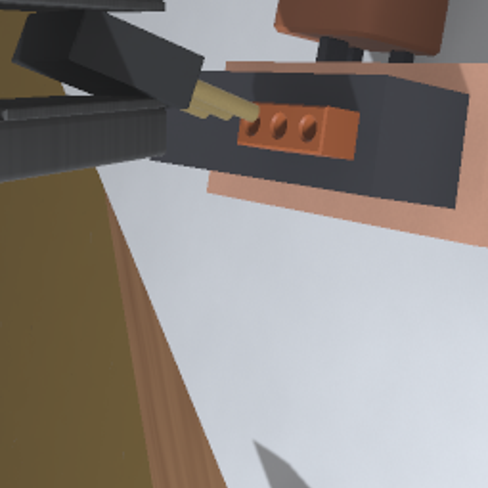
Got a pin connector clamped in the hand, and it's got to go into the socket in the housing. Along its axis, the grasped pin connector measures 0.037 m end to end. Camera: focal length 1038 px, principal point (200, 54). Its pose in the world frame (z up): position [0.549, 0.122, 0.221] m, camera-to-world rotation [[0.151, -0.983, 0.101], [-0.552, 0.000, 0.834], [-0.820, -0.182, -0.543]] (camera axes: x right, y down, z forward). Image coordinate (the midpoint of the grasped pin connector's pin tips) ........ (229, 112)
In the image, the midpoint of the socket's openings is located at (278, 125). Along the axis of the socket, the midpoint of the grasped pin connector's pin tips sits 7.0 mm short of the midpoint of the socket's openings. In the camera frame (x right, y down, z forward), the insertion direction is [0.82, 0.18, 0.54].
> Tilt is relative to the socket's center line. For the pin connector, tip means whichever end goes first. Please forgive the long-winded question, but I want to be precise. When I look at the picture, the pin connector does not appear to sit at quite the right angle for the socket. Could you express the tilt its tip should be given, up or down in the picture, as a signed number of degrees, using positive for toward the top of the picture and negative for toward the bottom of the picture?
+11°

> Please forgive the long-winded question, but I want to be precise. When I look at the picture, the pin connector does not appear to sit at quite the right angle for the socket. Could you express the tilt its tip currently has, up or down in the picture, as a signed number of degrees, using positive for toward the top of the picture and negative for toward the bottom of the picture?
-11°

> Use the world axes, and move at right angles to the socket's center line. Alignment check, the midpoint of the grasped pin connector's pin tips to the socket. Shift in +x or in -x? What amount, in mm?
-x, 1.1 mm

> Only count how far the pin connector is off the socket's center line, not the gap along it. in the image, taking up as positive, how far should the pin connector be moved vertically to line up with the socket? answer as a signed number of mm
-0.8 mm

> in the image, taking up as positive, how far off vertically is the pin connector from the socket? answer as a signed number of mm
+0.8 mm

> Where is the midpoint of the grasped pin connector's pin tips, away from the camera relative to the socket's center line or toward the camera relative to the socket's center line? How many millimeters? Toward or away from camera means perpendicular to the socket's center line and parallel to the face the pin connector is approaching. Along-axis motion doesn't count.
Away, 5.8 mm

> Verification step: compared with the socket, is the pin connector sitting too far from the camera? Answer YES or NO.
YES

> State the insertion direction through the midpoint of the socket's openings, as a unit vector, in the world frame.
[0.00, 0.00, -1.00]

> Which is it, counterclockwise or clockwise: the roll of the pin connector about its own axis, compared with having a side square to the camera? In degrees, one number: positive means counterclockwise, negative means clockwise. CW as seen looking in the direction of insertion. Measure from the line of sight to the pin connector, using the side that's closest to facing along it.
+10

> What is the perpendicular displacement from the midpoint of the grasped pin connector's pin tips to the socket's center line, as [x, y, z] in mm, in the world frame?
[-1.1, -5.7, 0.0]

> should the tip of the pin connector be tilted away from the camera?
yes

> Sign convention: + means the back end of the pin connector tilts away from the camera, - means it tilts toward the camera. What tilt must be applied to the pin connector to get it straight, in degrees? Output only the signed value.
-4

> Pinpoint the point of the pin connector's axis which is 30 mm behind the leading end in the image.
(84, 50)

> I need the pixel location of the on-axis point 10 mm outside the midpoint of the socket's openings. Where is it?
(233, 117)

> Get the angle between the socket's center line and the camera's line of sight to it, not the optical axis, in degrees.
52°

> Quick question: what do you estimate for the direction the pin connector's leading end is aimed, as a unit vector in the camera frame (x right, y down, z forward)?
[0.81, 0.36, 0.47]

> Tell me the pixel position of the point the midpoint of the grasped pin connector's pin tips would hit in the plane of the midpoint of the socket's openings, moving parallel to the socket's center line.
(260, 118)
